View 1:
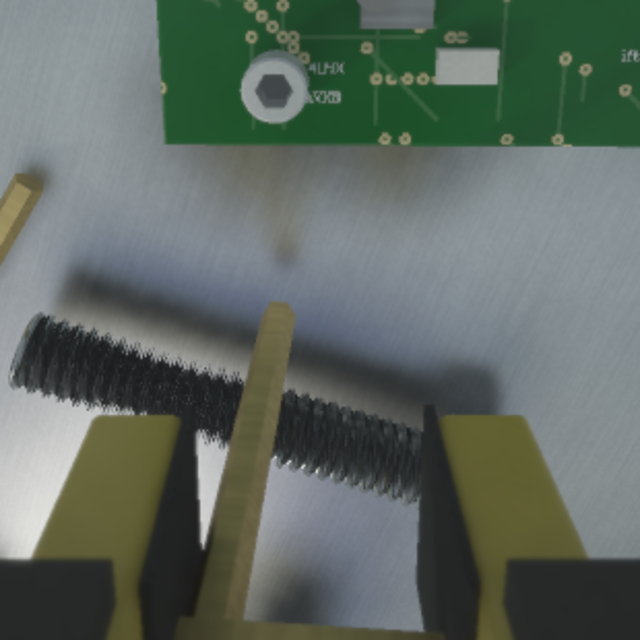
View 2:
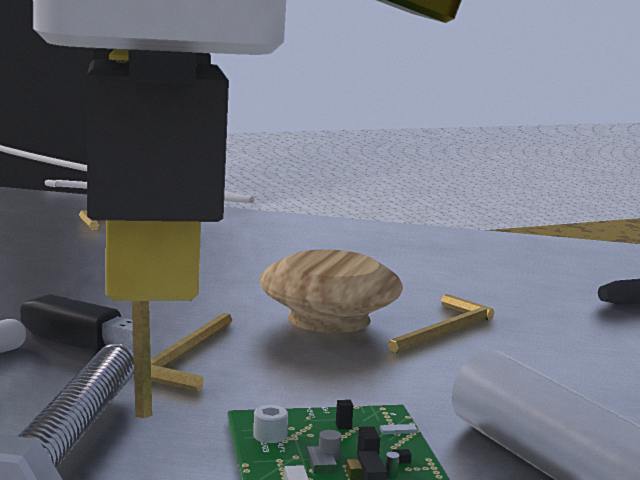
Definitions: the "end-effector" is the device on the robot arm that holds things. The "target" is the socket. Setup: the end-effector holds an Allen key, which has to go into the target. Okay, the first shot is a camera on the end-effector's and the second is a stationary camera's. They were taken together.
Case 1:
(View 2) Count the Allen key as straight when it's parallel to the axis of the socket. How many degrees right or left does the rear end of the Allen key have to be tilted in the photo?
2° right.
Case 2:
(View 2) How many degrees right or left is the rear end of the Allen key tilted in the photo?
2° left.
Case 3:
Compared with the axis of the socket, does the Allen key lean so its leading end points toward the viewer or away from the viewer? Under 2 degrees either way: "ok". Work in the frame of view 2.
toward
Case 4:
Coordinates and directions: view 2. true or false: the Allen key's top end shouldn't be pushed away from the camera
true
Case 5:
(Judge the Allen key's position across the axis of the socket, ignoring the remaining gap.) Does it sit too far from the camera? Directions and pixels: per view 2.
No.
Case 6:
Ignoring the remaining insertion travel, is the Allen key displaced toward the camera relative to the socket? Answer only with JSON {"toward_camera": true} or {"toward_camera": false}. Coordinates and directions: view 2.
{"toward_camera": true}
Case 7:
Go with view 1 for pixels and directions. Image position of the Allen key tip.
(279,313)
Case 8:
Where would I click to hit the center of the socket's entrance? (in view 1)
(274,91)
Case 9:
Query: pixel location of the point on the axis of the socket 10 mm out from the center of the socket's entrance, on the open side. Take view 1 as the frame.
(268,108)
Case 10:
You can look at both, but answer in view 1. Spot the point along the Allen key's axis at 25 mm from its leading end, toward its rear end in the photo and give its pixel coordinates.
(255,424)
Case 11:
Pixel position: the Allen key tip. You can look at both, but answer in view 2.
(143,415)
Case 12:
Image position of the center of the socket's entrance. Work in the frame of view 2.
(271,411)
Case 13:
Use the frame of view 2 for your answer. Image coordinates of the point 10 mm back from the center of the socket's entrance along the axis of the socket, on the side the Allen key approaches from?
(272,375)
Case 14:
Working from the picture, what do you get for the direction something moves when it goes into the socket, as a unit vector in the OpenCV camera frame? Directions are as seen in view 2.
[-0.05, 0.96, 0.26]
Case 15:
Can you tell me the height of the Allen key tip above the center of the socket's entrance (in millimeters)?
0.3 mm
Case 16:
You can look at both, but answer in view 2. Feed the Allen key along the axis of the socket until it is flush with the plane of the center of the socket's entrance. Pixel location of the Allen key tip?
(143,416)
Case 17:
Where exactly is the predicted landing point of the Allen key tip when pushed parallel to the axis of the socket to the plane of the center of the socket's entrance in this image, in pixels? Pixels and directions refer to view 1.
(279,312)
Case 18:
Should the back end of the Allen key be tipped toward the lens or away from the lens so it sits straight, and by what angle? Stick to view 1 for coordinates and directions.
Toward the lens, 2°
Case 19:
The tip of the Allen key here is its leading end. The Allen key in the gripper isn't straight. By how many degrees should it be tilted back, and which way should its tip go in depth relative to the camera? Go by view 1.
2°, tip away from the camera
